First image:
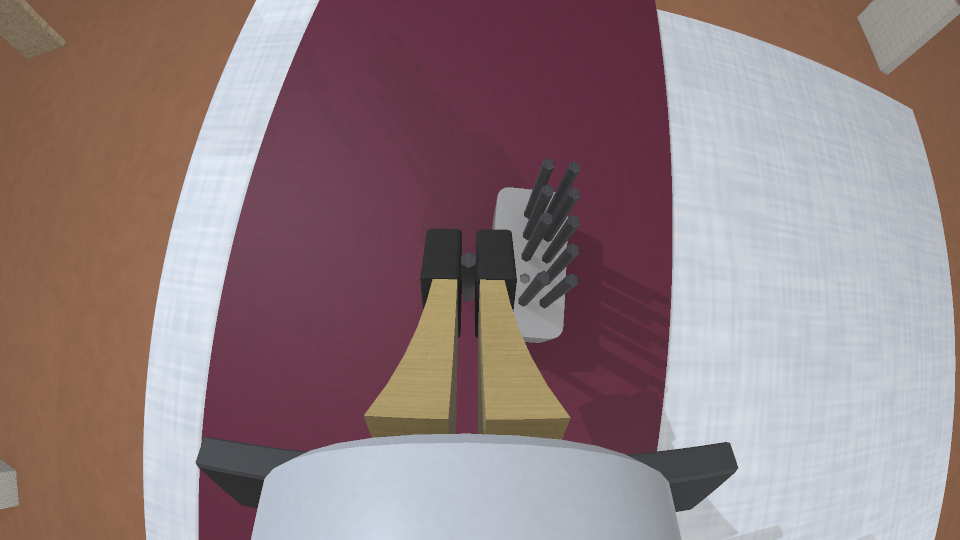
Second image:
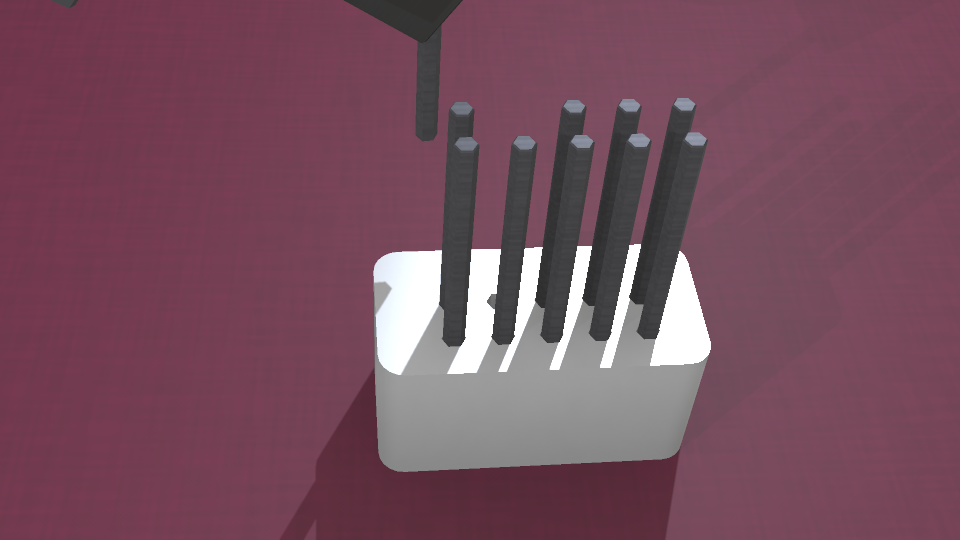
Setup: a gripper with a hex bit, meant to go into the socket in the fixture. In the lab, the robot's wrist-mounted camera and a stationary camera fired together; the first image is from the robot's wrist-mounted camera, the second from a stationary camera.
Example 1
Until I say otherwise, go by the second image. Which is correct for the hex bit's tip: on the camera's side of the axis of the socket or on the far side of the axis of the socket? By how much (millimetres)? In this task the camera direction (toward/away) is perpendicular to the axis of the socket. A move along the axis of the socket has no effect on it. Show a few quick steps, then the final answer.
The second image: bottom at x=426, y=135, socket at x=498, y=301
The first image: bottom at x=468, y=296, socket at x=524, y=278
Let g be the gap along the axis, d the offset away from the second image's camera, and s the offset to the right in the second image
s ≈ -15.3 mm
In the second image it looks 28.9 mm out along the axis: 0.66 g + 0.75 d + 0.04 s = 28.9
In the first image it looks -12.5 mm across the axis (right is positive): -0.93 d - 0.36 s = -12.5
Solving: g = 22.7 mm, d = 19.4 mm
=> Far side, 19.4 mm

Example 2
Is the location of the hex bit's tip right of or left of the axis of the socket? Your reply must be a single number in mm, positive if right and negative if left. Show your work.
Bottom at x=426, y=135, socket at x=498, y=301
Gap along the axis ≈ 22.7 mm
Pushed straight in, it lands at x=423, y=222
Its miss has a component of 79.8 px left
Scale that way ≈ 5.22 px/mm
Offset = 79.8 / 5.22 = 15.3 mm
=> -15.3

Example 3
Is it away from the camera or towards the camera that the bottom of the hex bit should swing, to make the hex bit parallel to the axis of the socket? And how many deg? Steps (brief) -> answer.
If it were straight, the hex bit would be seen about 49° from end-on
It's seen about 49° from end-on
Its rear end leans 49 - 49 = 0°
=> 0°
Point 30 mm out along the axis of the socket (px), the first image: x=536, y=260
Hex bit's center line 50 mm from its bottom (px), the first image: x=468, y=261
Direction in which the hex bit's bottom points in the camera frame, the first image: [-0.03, 0.21, 0.98]
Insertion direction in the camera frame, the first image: [-0.03, 0.21, 0.98]
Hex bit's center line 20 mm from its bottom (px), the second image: x=429, y=47
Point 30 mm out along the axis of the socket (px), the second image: x=510, y=184
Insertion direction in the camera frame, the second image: [-0.06, 0.67, 0.74]
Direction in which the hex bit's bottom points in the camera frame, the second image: [-0.06, 0.67, 0.74]
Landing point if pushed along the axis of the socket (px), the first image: x=468, y=305
